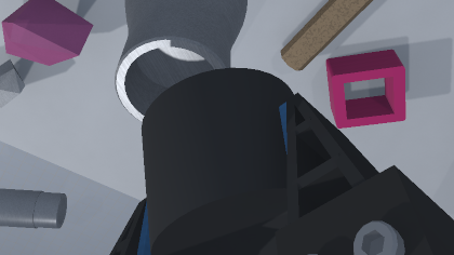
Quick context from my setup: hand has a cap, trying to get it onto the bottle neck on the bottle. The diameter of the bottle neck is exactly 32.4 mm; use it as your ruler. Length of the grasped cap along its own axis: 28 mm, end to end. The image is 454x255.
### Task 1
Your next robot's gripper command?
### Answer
Tilt the cap's tail end 13 degrees to the left and 11 degrees nearer to the camera, pivoting on its leading end. Move the cap 12.9 mm to the left and 3.6 mm further from the camera. Then guide it straight on.
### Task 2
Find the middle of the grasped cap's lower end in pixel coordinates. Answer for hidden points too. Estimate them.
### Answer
(219, 121)
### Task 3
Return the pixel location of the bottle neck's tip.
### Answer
(172, 87)
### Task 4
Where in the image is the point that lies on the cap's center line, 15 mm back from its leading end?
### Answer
(233, 178)
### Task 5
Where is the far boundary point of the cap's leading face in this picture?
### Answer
(210, 166)
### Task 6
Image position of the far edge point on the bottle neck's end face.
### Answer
(169, 130)
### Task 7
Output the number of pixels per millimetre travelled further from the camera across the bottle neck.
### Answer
2.9
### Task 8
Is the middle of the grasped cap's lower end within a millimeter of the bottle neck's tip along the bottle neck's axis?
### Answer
no
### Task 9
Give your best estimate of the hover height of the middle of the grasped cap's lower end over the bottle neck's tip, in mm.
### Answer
15.8
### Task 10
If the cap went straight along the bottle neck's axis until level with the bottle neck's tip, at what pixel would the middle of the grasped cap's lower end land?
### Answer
(220, 81)
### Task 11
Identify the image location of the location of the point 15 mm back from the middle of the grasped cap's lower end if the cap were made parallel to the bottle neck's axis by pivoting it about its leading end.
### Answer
(219, 170)
